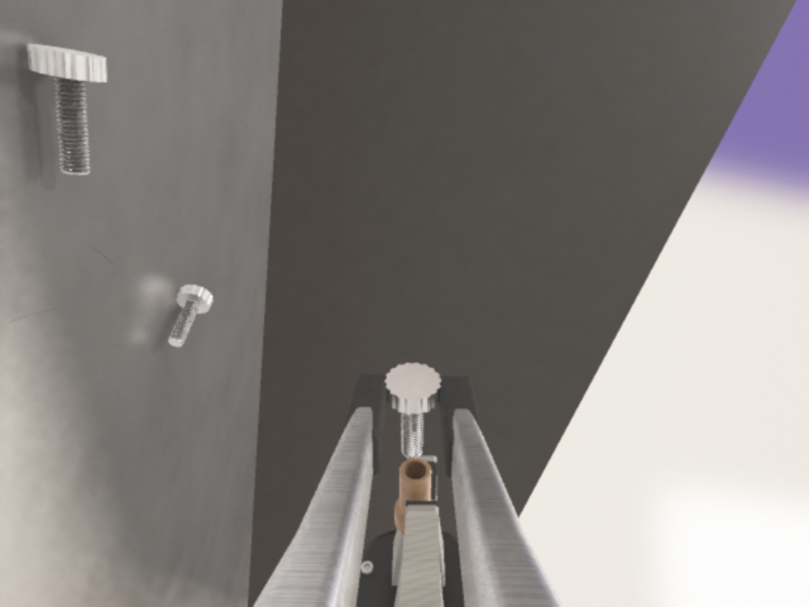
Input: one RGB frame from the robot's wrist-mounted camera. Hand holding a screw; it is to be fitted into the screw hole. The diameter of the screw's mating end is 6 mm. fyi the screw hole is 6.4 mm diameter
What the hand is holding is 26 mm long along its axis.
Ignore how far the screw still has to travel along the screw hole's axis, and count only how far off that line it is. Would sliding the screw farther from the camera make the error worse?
Yes
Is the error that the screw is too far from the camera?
Yes
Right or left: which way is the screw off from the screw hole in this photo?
It's off to the left.
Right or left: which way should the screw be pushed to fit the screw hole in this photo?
It should be pushed to the right.
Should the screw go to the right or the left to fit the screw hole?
It should go to the right.
